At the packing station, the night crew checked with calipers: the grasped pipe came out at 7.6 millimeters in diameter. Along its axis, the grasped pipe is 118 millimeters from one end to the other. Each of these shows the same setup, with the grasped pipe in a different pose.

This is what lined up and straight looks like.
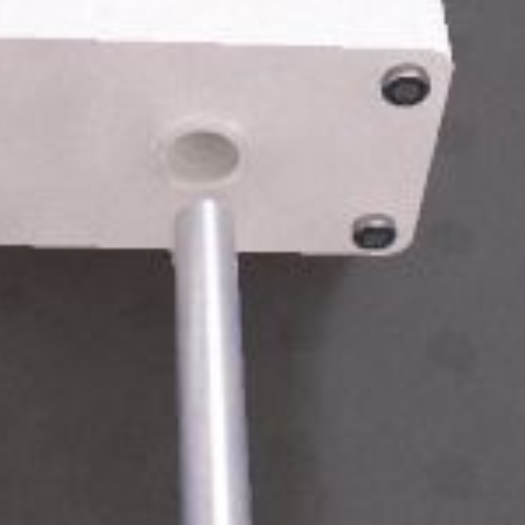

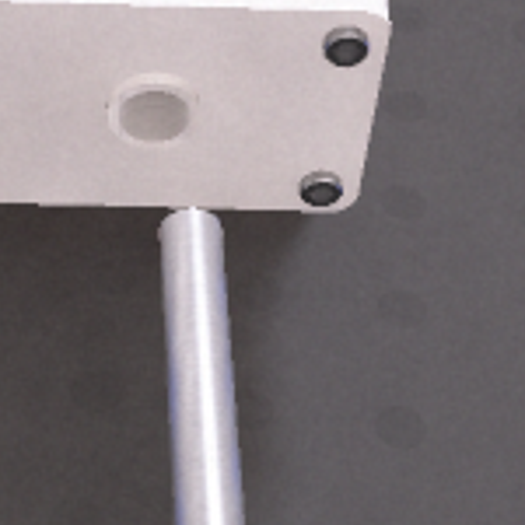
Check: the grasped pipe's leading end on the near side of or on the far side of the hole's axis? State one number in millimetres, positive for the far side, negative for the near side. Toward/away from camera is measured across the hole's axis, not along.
-4

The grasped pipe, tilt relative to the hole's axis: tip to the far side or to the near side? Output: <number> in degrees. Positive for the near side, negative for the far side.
-1.3
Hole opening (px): (154, 116)

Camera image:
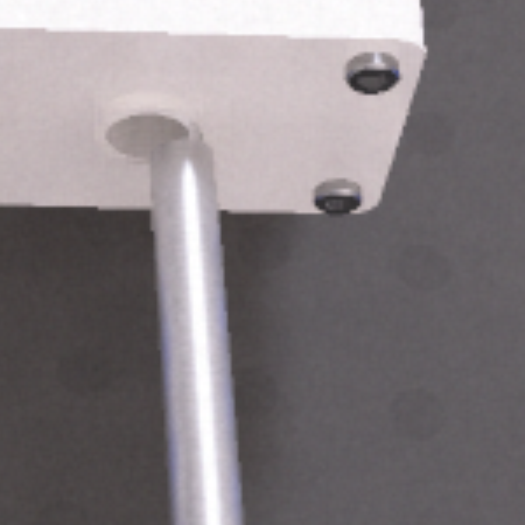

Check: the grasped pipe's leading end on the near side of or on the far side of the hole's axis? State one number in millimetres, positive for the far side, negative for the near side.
+2

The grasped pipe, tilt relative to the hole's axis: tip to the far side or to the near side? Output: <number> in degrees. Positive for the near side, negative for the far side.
+0.1
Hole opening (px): (148, 136)
